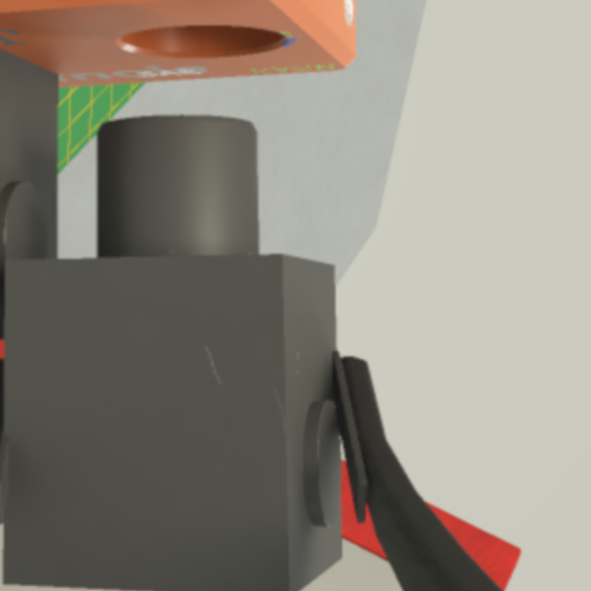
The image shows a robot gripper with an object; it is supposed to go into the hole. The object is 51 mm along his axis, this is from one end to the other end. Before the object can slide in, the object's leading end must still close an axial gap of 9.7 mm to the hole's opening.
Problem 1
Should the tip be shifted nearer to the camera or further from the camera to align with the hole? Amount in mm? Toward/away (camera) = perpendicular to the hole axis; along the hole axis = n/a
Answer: 0.9 mm nearer
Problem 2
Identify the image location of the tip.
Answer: (176, 125)
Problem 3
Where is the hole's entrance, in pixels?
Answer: (202, 42)
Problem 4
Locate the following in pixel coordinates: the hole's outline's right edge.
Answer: (283, 41)
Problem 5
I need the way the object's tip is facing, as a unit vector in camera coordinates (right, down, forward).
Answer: [-0.01, -0.99, 0.15]
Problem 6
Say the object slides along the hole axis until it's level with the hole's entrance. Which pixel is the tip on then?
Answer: (175, 44)
